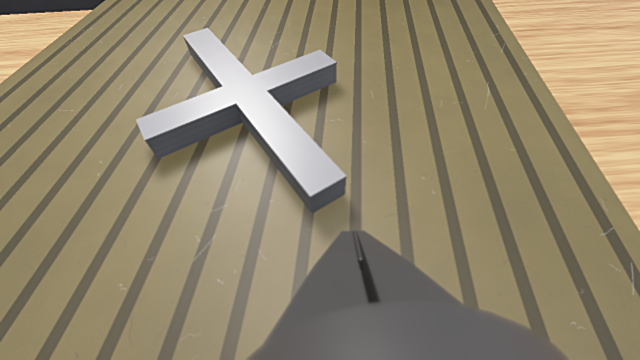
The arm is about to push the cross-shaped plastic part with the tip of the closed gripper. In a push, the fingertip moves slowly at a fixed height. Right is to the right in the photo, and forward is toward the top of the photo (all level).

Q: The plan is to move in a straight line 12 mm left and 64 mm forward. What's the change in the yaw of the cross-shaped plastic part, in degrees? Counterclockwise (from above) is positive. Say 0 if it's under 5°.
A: 13

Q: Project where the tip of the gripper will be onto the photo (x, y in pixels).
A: (321, 127)

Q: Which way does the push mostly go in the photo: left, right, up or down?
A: up
